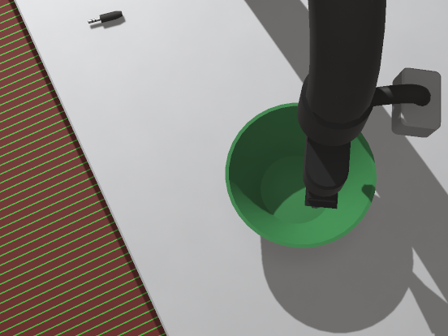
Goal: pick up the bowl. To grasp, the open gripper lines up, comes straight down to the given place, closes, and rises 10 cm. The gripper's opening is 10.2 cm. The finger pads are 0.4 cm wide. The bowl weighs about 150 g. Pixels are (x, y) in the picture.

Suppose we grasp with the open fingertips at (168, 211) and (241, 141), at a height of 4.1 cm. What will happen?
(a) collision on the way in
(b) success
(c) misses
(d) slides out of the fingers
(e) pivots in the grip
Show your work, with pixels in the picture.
Way in: a finger hits the bowl at (242, 131).
Answer: a
